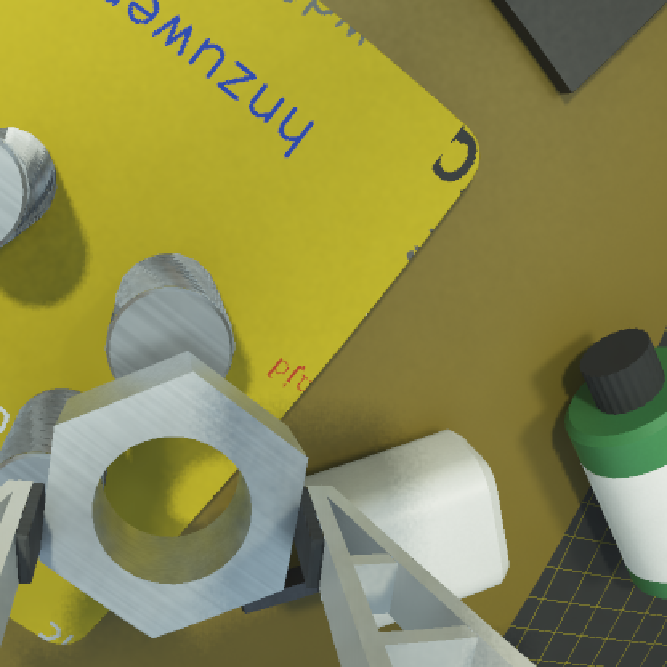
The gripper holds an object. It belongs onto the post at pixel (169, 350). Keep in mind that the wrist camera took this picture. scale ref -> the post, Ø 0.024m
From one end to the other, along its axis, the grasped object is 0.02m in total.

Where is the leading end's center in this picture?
(169, 473)
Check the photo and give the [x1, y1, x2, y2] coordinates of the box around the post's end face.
[109, 291, 229, 407]
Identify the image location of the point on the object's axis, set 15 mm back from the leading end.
(171, 501)
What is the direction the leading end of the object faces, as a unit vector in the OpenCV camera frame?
[0.00, -0.03, 1.00]
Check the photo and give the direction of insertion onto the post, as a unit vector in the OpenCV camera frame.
[0.00, -0.14, 0.99]
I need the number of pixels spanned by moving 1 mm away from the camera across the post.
5.4
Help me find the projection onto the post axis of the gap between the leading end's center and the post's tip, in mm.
9.4
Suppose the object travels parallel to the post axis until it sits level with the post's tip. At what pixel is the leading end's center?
(169, 453)
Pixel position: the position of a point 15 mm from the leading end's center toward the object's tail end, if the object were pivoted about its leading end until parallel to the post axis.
(171, 511)
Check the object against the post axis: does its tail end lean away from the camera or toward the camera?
toward
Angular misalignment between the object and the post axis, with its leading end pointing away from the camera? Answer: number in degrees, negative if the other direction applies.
6.5
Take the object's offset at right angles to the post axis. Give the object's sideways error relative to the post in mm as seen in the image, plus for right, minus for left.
-0.7 mm
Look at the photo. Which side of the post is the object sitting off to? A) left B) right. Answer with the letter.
A
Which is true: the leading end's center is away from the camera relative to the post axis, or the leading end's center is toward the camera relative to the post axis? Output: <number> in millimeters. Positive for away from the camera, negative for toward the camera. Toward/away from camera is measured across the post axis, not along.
20.0
